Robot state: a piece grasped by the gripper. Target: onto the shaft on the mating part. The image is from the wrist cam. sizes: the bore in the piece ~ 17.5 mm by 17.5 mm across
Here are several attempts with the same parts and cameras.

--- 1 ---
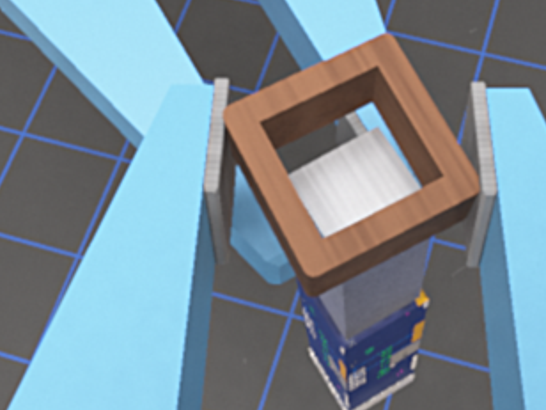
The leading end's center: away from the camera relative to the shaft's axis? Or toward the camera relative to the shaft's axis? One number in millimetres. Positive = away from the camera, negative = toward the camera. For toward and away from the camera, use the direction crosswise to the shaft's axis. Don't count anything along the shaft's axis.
-1
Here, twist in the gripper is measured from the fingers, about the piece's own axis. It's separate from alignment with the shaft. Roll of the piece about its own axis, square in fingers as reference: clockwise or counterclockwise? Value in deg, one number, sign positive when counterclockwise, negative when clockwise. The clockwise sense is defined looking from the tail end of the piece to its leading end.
28.6
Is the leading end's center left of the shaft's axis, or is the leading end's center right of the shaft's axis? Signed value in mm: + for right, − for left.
-2
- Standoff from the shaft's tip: 7 mm

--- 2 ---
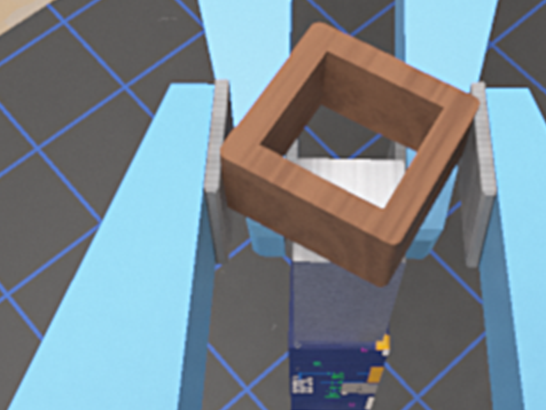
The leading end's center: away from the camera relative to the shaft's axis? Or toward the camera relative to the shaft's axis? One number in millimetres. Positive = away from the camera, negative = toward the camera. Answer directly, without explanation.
2
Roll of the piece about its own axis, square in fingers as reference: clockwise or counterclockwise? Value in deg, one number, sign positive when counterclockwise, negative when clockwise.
-28.4
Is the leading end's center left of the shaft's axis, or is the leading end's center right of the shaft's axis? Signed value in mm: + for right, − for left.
-1
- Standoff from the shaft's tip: 8 mm

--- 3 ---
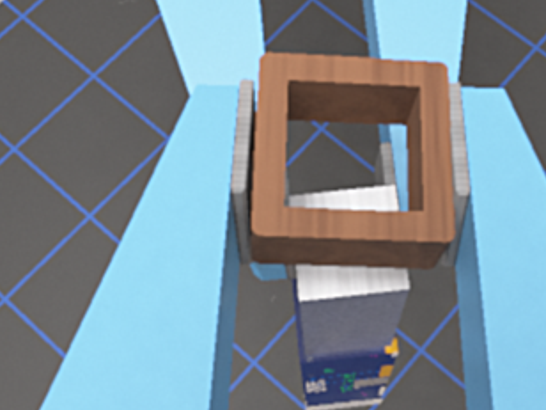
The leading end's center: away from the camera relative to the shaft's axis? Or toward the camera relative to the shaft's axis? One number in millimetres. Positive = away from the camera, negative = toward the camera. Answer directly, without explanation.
6
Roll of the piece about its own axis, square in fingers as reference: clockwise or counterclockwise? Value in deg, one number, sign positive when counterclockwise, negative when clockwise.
0.0
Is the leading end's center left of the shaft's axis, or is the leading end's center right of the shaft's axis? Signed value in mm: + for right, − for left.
-1
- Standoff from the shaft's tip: 10 mm

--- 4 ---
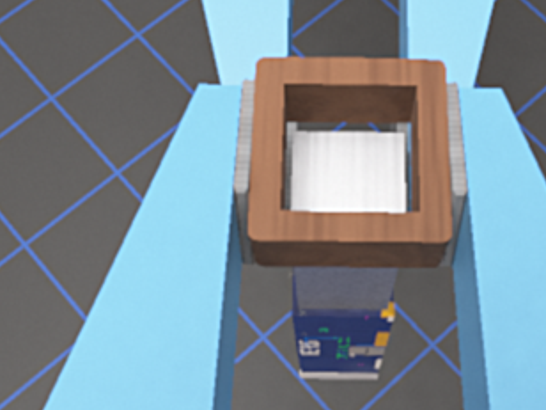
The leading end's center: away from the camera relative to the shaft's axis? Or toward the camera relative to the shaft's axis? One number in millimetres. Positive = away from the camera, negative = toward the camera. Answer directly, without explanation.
0
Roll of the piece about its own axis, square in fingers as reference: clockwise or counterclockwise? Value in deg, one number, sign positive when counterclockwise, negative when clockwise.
0.0
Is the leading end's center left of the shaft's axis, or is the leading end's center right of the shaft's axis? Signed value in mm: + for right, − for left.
0
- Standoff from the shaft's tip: 2 mm

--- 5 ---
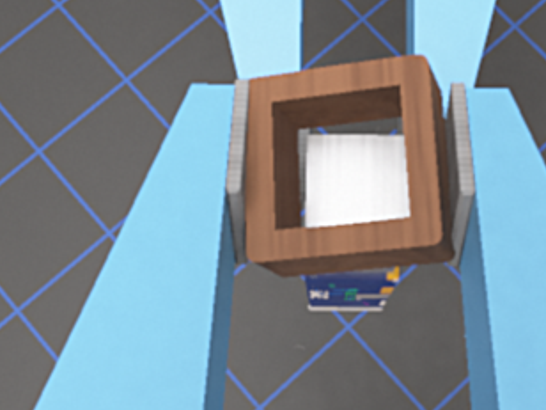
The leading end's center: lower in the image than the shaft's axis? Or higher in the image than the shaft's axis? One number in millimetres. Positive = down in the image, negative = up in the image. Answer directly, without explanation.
2
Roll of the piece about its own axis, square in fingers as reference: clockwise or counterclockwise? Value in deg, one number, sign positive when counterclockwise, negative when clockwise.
3.3
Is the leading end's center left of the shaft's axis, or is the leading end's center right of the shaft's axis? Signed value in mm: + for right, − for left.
0
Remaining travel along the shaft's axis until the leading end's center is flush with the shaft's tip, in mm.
Unclear when looking along the axis: roughly 0 to 16 mm. A side view would settle it.

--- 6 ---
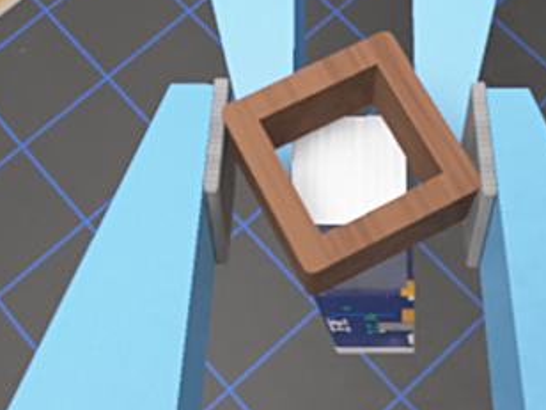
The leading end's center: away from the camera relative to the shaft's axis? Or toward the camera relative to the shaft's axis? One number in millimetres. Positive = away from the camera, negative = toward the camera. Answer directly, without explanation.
-2
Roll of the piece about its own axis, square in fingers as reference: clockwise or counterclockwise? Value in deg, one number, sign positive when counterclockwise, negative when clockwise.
28.6
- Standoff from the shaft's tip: 1 mm

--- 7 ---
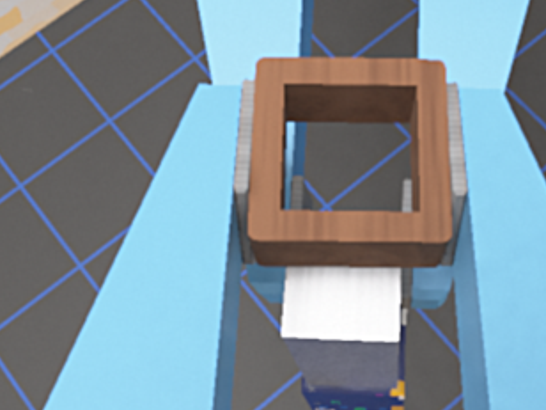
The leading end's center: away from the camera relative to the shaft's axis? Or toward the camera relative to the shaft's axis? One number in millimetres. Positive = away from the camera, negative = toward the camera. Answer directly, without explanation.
13
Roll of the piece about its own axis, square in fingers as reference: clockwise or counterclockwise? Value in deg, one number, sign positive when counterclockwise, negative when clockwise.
0.0
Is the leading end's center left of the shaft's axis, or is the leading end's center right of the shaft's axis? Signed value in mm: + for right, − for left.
3
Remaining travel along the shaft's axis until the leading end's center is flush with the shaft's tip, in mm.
Unclear when looking along the axis: roughly 0 to 9 mm. A side view would settle it.
